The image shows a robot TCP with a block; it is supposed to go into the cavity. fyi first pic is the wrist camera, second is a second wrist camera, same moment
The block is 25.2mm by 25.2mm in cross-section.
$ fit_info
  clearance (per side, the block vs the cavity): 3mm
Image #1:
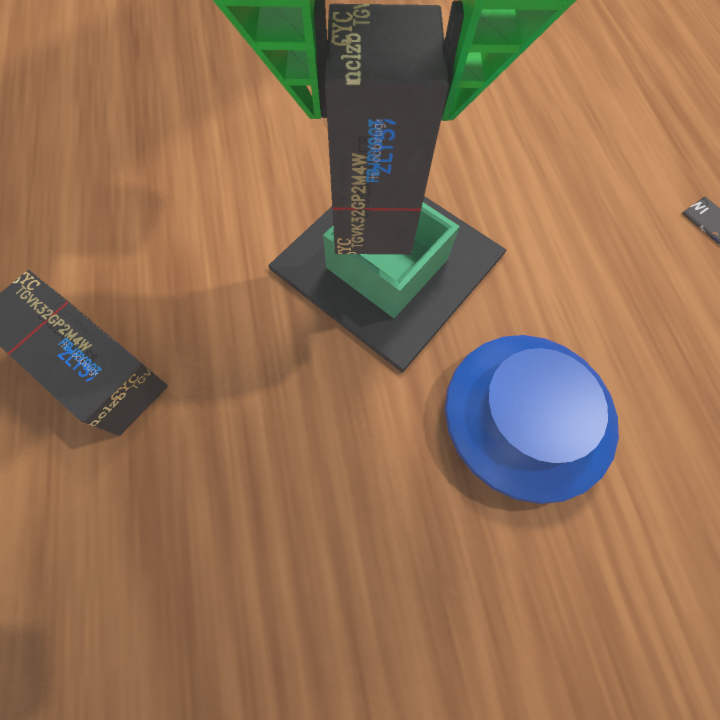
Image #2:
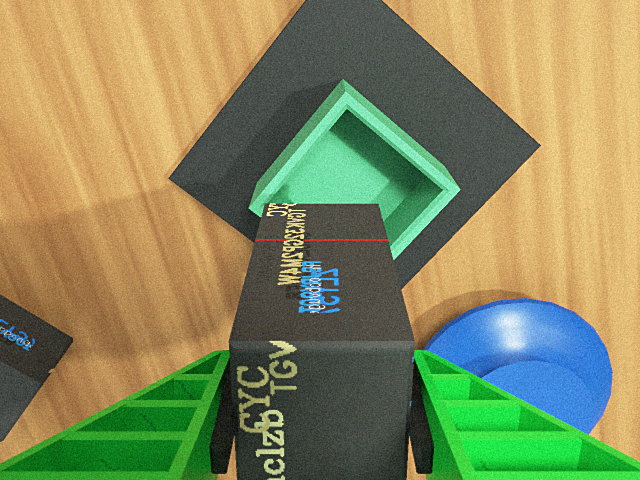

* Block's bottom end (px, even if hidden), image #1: (372, 224)
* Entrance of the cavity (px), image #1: (391, 230)
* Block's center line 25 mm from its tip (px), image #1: (376, 168)
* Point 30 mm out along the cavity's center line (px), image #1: (399, 171)
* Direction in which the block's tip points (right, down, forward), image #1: [-0.01, 0.37, 0.93]
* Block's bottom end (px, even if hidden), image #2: (321, 254)
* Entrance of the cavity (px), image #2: (354, 199)
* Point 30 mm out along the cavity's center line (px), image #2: (360, 244)
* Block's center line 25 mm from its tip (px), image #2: (321, 304)
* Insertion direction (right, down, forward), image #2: [0.00, -0.36, 0.93]
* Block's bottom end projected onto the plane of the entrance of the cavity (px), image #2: (321, 232)
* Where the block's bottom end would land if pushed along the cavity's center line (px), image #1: (370, 249)

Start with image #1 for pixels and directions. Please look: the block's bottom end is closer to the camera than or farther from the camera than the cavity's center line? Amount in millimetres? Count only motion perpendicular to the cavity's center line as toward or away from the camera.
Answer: 9 mm closer

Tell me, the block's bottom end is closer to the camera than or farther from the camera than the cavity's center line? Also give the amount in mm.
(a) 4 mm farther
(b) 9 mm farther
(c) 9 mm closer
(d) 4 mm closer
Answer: c

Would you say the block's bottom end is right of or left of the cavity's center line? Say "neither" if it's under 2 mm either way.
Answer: Left

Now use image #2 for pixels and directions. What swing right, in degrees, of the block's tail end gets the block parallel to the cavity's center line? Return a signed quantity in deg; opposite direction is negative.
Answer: 0
